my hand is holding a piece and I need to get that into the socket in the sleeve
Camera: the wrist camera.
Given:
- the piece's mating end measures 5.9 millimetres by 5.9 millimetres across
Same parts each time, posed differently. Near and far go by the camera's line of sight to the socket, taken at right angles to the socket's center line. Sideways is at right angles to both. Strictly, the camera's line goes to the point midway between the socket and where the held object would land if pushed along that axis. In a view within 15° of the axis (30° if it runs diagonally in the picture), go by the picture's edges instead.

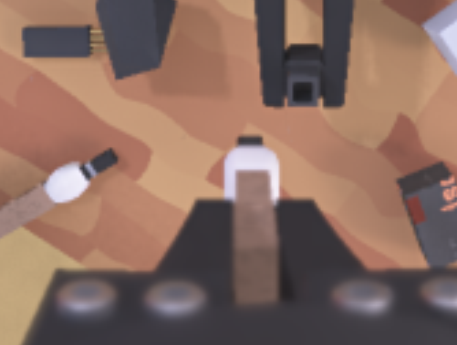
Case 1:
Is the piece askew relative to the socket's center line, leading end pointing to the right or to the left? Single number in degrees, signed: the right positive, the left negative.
-5

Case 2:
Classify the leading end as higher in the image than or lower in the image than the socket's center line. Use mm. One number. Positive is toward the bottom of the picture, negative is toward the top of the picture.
-0.2

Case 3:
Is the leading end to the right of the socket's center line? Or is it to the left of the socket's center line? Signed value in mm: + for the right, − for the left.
-11.5

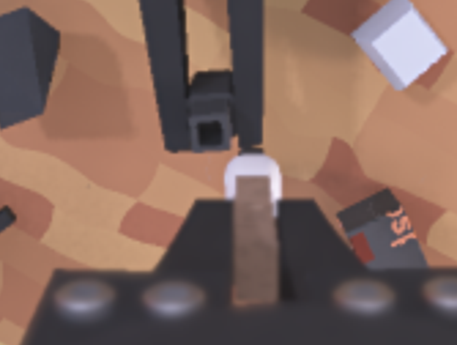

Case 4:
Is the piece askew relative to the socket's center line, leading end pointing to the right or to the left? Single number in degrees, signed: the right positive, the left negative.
1

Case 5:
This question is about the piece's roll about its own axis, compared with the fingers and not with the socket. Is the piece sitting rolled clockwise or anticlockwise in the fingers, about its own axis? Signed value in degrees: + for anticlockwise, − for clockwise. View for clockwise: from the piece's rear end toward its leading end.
2

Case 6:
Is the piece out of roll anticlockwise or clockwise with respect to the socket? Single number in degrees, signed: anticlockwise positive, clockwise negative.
-3

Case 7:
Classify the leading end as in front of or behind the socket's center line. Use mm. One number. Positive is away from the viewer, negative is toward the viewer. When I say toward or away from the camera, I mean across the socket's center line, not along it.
3.4

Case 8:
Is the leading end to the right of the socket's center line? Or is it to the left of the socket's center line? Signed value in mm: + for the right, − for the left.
10.0

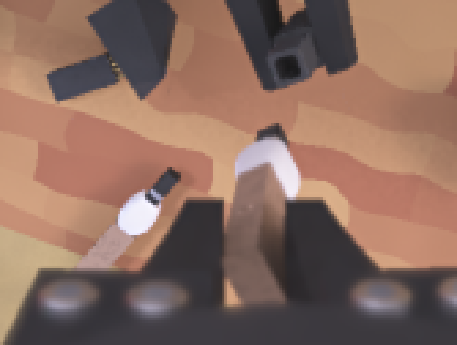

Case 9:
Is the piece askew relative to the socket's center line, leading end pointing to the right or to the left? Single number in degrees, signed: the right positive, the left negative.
-7

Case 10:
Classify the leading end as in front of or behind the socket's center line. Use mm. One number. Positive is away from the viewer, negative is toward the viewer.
5.7

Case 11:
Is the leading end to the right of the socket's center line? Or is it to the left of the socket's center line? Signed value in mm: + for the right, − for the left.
5.7

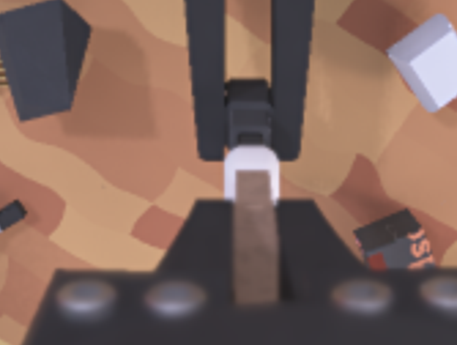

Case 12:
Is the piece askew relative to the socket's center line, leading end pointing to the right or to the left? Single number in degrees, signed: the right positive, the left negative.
0

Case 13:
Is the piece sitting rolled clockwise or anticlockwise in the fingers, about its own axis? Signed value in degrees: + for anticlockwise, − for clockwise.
0

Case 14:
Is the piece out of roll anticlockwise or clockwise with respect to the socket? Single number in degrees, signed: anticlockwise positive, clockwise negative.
0

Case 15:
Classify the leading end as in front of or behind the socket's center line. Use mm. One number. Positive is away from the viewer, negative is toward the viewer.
0.0

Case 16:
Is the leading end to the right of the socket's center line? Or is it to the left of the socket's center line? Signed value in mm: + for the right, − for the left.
0.0

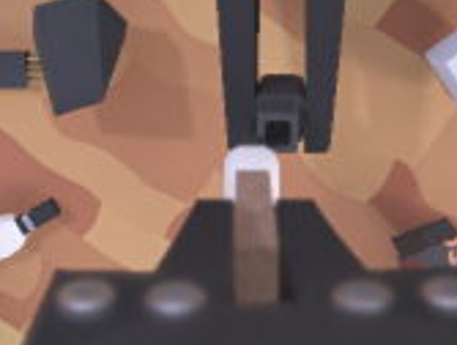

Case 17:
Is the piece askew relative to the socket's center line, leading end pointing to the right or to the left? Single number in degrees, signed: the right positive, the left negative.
-4

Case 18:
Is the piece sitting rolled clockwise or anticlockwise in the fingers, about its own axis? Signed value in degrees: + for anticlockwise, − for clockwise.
0

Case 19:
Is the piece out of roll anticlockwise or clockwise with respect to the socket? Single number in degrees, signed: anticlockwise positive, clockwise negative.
0

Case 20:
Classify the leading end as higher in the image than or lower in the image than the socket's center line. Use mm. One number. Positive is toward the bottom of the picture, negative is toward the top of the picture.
3.2

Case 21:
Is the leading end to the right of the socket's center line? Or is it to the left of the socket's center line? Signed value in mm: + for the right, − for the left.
-6.3

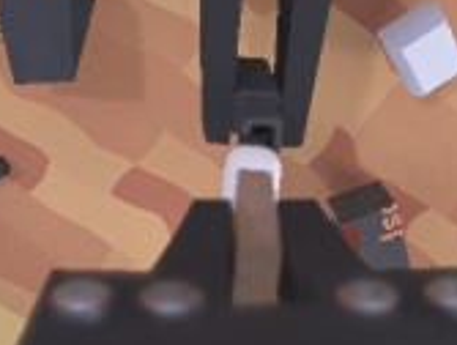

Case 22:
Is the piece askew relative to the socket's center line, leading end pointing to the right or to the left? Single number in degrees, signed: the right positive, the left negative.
3

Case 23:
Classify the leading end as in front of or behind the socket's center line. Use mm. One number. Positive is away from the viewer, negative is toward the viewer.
-1.5

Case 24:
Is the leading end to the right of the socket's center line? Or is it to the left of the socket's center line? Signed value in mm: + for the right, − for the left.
-3.3

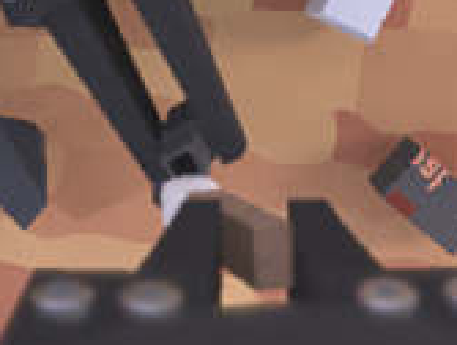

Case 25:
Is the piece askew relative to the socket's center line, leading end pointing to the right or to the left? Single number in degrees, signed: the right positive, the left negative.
-17

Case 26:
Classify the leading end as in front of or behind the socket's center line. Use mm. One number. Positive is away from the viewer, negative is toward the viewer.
2.3

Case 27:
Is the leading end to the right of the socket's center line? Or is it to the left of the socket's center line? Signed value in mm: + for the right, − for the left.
-3.3

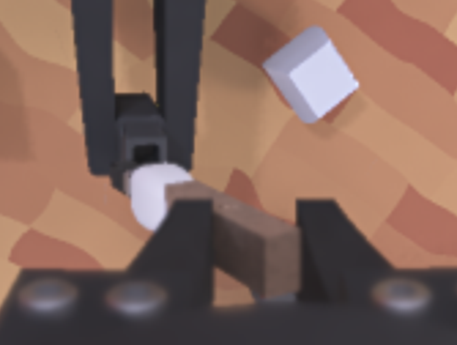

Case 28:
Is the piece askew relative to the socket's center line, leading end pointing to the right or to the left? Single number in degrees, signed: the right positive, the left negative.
-18

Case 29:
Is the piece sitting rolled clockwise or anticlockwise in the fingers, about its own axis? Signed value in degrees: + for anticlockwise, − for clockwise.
1

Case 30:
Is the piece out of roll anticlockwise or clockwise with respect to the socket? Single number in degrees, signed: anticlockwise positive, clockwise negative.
1

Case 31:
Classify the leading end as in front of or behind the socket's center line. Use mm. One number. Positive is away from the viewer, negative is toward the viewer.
1.1

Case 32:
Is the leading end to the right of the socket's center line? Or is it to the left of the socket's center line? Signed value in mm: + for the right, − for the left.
-6.4
